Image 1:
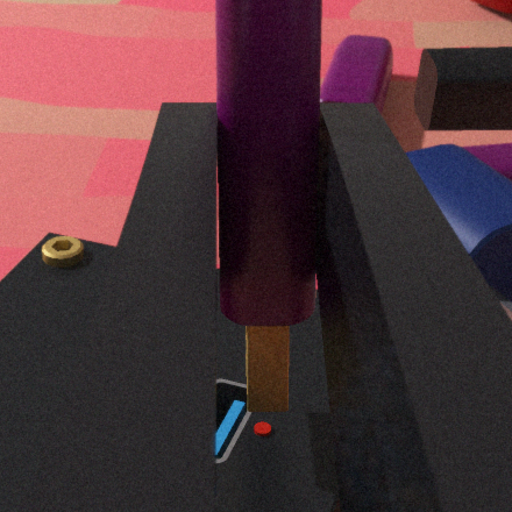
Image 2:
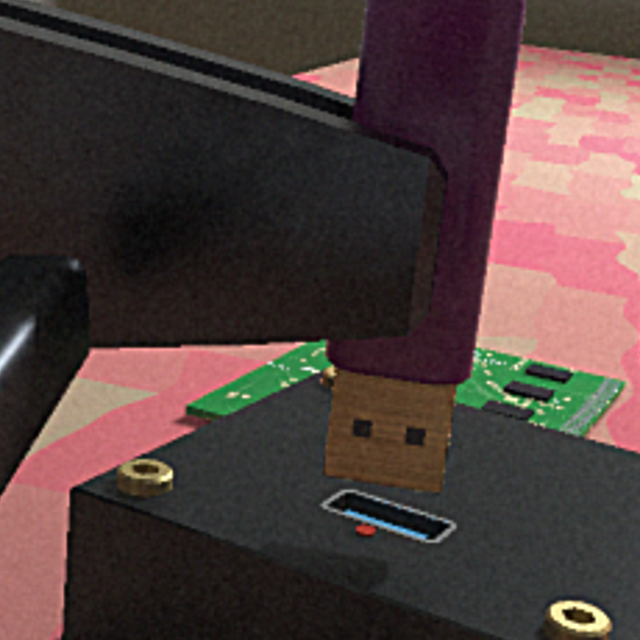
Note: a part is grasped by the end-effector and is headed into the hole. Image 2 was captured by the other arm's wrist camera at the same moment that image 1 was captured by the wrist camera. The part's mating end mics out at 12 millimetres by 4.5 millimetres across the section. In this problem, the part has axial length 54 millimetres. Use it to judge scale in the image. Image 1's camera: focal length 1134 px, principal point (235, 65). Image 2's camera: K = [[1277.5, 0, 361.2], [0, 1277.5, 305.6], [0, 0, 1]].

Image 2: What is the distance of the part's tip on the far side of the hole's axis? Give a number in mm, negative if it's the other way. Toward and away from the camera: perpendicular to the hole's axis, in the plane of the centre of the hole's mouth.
-5
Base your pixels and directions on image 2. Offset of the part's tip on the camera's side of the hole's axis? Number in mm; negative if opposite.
5
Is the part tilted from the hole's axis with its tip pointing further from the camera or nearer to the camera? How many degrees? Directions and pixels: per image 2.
nearer, 1 deg
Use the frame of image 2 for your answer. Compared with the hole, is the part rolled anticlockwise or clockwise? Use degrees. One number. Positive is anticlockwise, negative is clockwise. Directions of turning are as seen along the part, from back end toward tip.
21
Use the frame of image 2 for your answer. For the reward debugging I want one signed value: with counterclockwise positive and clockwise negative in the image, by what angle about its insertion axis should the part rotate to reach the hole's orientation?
-21°
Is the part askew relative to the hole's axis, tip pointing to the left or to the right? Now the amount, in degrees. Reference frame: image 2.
0 deg
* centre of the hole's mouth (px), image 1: (218, 419)
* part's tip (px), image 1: (266, 378)
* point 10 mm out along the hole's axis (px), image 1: (219, 349)
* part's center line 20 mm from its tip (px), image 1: (266, 227)
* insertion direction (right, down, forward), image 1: [-0.01, 0.92, 0.39]
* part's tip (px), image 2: (383, 477)
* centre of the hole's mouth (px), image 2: (388, 515)
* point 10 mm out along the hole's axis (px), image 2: (399, 428)
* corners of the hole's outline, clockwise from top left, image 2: (324, 506), (348, 491), (453, 524), (432, 542)
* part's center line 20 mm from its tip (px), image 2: (409, 287)
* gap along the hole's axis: 6 mm
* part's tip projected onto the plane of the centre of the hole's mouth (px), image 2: (376, 536)
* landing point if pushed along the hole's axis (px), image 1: (264, 423)
